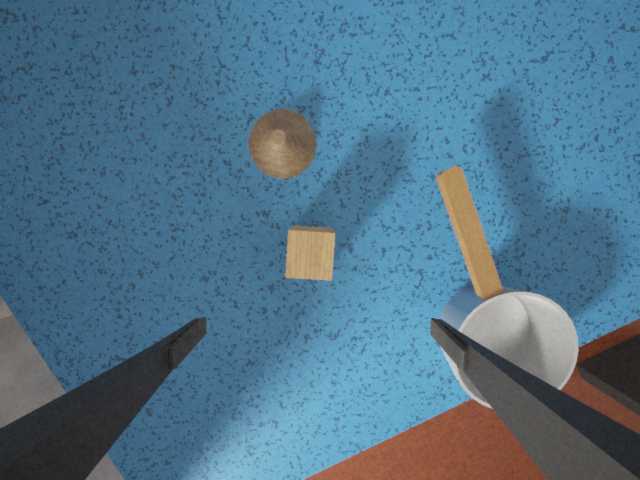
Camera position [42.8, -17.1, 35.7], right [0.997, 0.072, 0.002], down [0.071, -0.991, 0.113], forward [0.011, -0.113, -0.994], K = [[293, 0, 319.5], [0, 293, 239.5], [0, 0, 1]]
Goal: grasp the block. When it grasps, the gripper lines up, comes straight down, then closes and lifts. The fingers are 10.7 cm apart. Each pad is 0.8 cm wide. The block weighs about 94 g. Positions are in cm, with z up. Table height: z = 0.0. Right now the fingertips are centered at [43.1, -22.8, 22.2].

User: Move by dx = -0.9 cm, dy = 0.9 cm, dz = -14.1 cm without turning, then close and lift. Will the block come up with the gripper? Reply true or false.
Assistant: false

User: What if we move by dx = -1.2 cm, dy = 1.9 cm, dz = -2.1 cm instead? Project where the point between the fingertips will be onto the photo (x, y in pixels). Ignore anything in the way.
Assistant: [298, 274]

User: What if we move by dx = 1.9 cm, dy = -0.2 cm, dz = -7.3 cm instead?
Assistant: [344, 289]

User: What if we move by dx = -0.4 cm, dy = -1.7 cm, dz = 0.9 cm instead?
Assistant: [307, 368]

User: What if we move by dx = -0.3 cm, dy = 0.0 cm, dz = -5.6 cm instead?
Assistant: [314, 291]
